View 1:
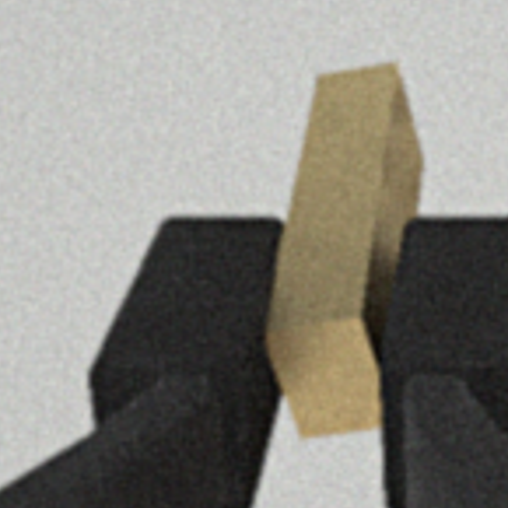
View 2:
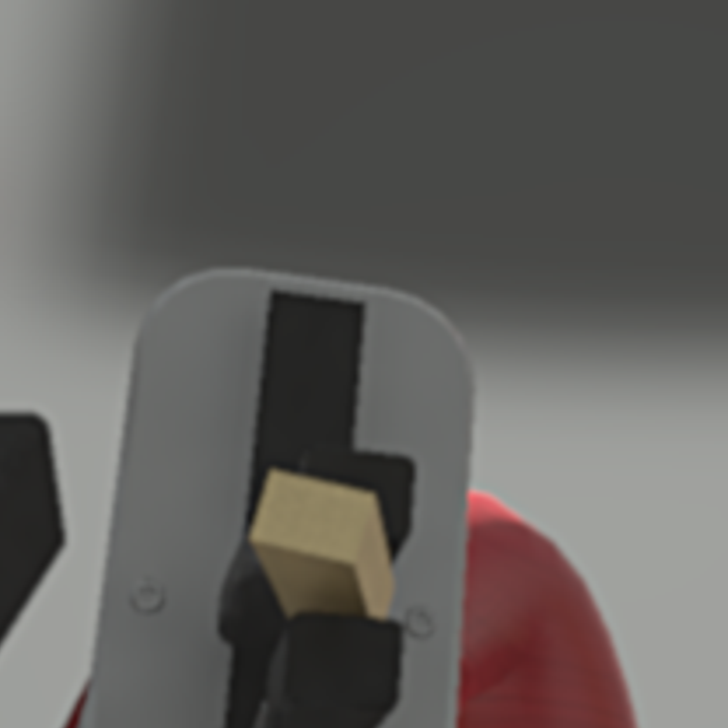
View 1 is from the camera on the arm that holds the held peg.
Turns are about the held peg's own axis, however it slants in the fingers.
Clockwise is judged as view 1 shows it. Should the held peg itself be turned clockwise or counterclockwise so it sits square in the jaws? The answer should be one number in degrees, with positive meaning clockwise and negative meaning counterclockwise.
+11
